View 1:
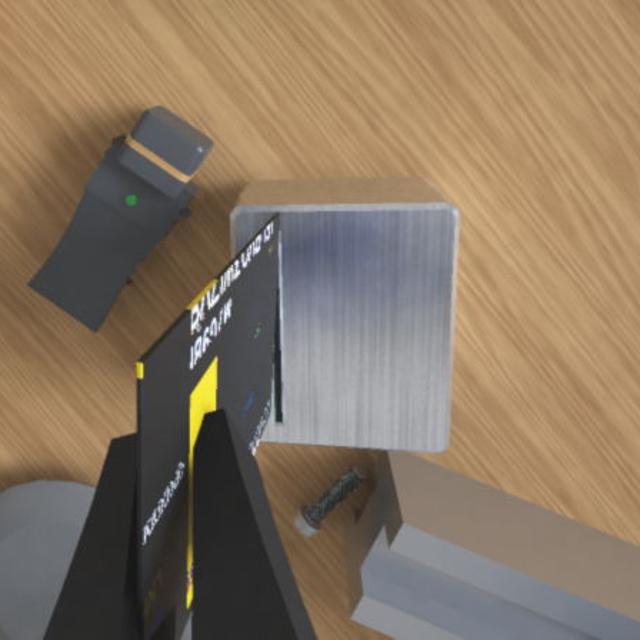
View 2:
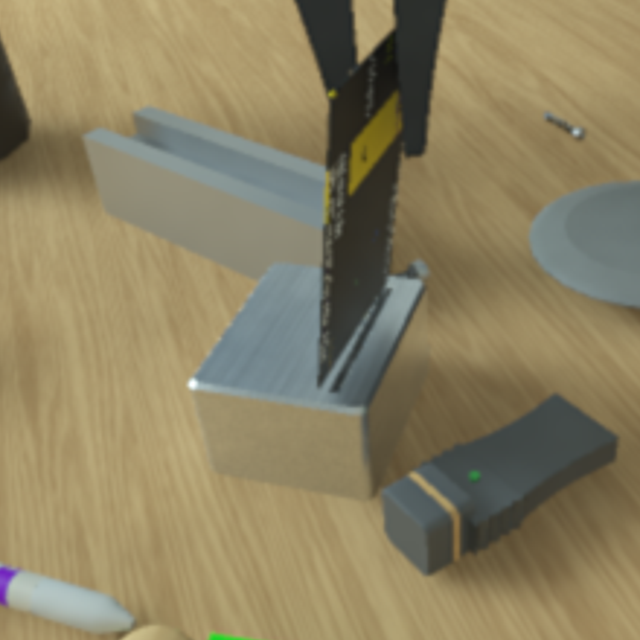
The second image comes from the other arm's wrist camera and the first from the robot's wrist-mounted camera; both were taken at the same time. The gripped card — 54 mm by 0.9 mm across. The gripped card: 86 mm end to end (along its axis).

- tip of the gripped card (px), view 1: (273, 315)
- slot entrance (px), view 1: (276, 332)
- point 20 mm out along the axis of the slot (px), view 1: (273, 367)
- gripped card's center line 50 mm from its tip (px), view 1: (219, 415)
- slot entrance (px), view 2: (364, 335)
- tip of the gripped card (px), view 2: (355, 331)
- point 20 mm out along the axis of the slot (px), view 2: (359, 280)
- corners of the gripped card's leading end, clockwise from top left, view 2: (384, 283), (387, 284), (322, 386), (319, 385)
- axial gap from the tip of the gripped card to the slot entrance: 7 mm
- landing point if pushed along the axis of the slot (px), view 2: (356, 350)
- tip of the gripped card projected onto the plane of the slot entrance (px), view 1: (274, 305)
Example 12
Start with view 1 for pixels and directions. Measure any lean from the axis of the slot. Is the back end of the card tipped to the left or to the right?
left
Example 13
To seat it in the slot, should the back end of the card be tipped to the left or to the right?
right
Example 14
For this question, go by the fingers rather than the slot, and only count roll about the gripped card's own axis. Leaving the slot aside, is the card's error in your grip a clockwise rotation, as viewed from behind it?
Yes
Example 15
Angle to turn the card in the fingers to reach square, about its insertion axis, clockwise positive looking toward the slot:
-23°
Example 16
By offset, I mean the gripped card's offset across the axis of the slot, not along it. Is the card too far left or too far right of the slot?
left
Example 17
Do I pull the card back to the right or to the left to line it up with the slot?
right
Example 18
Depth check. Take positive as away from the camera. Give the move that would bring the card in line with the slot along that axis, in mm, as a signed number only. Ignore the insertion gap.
+8
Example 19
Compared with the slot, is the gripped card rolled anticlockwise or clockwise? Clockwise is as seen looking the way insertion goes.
clockwise
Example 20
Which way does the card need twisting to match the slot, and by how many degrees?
Counterclockwise, 4°
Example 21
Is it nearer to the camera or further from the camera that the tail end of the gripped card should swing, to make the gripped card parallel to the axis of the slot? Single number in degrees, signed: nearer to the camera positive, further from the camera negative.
-1
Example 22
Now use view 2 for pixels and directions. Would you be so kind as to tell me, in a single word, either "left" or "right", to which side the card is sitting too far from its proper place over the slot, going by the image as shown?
left
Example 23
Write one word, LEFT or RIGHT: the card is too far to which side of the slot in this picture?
LEFT
